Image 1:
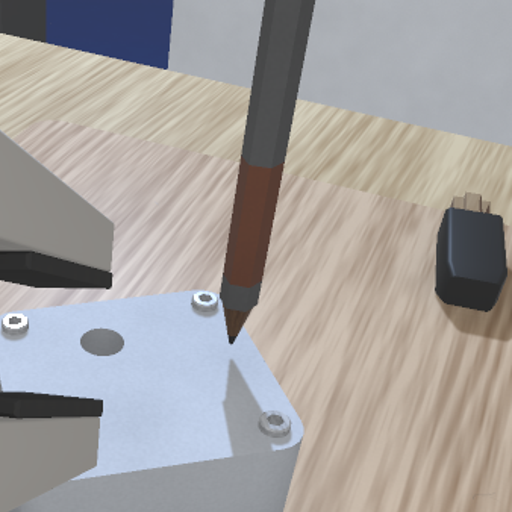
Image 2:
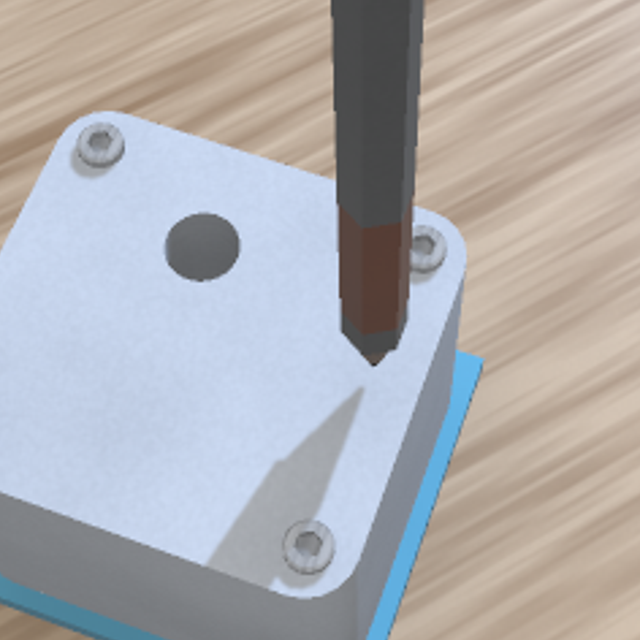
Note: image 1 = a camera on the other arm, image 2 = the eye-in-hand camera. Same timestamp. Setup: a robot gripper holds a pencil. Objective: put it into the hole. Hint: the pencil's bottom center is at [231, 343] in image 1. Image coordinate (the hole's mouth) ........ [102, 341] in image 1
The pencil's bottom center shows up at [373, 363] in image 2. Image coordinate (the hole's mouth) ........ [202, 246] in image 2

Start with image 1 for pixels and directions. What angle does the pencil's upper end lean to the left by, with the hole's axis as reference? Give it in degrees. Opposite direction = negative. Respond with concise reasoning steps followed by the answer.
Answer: Bottom at [231, 343]
50 mm back along its center line: [271, 107]
If it were straight, that would be at [271, 107]
The difference has a component of 0.0 px to the right
At about 6.27 px/mm, that's 0.0 / 6.27 = 0.0 mm
Its upper end leans asin(0.0 / 50) = 0° that way
Answer: 0
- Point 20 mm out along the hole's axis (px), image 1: [106, 260]
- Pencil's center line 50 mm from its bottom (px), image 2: [376, 146]
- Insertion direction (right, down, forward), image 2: [-0.01, 0.51, 0.86]
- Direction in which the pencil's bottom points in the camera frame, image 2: [-0.01, 0.51, 0.86]
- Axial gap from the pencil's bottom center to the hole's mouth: 2.2 mm
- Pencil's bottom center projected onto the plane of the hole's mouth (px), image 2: [373, 371]
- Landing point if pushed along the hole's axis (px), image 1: [229, 351]
